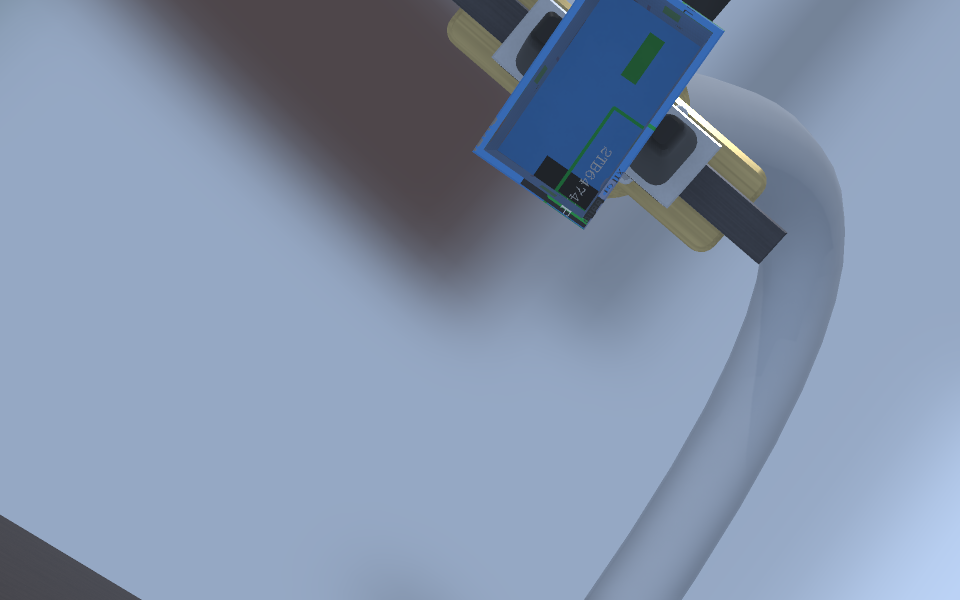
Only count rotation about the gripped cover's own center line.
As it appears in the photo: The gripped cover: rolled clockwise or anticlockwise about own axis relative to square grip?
Anticlockwise
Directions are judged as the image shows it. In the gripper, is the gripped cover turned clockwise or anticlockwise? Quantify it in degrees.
6 degrees anticlockwise
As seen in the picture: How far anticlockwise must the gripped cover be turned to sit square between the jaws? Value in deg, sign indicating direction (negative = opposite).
-6
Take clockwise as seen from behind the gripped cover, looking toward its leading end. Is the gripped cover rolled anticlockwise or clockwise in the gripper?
Clockwise
